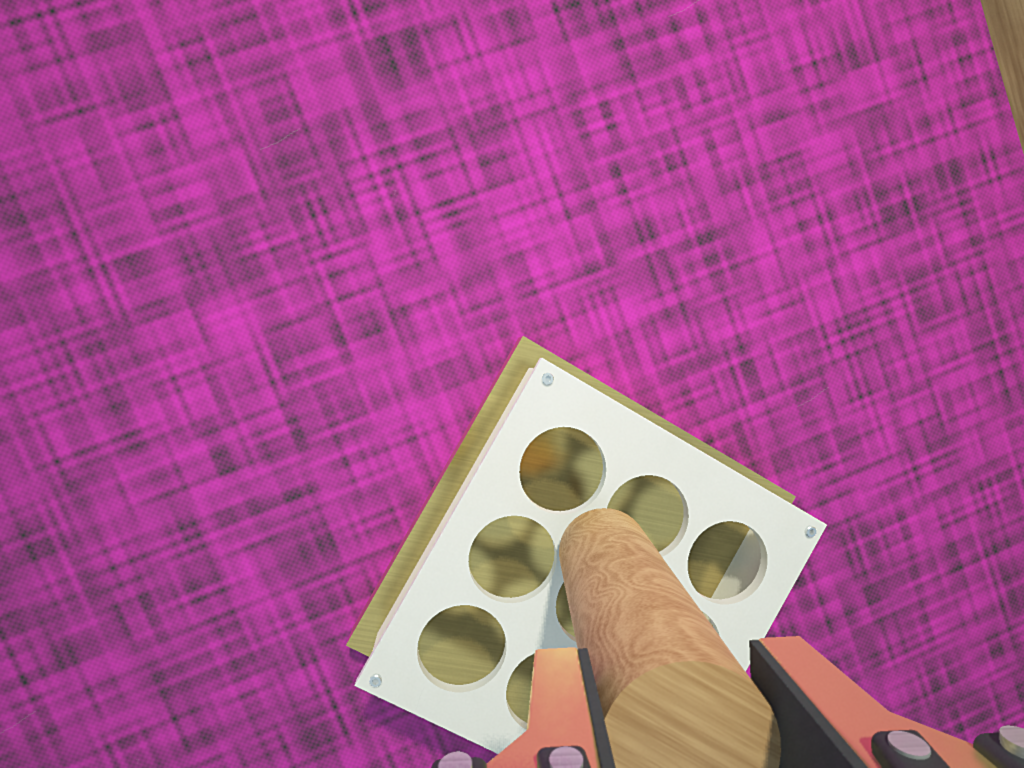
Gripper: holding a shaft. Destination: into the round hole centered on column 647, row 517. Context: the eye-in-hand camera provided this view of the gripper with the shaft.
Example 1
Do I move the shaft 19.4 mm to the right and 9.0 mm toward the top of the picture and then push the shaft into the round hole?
No. Tilt the shaft's back end 7° to the right, pivoting on its tip. Then make that move, and push it straight in.
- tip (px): (603, 552)
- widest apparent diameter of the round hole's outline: 87 px
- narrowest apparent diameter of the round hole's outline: 82 px
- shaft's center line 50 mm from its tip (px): (635, 624)
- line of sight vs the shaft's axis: 22°
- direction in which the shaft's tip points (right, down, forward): [0.01, -0.05, 1.00]
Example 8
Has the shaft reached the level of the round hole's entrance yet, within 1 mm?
no
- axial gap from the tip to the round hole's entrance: 8.7 mm
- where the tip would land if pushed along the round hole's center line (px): (596, 543)
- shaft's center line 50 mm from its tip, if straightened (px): (658, 622)
